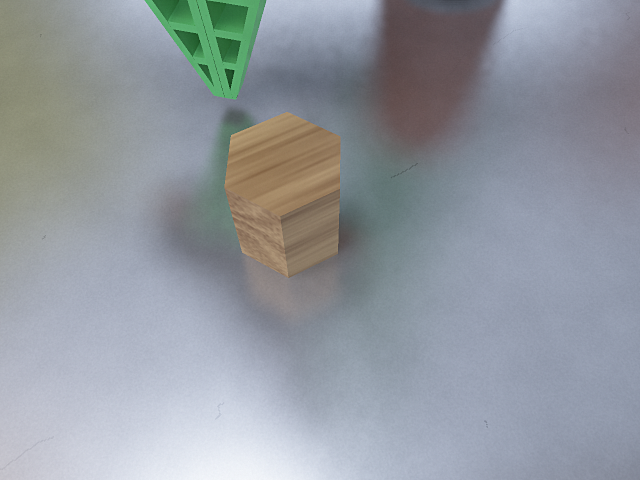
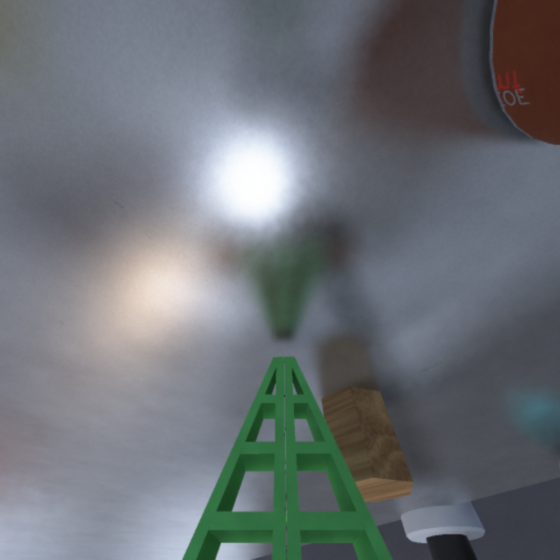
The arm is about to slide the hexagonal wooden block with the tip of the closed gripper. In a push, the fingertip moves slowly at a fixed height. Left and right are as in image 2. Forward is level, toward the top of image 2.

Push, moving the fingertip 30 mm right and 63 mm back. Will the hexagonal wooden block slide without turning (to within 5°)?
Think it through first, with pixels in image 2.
The push goes from (284, 362) to (332, 426).
In image 2, it goes mostly down.
The center of mass is at (360, 441). Projected to the push's height, it's at (354, 417).
The push's line passes left of the center of mass.
Pushing down, left of the center of mass, turns it counterclockwise.
Answer: No
